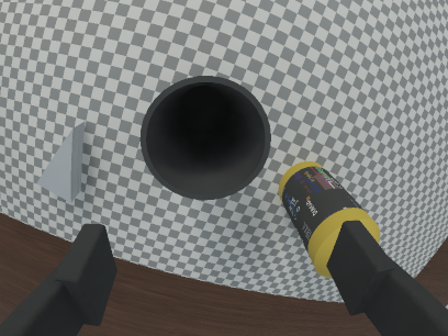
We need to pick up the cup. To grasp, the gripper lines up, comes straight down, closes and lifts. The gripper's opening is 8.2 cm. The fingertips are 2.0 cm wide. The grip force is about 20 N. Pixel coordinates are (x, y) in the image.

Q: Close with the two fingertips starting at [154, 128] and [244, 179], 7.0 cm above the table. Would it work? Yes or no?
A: No
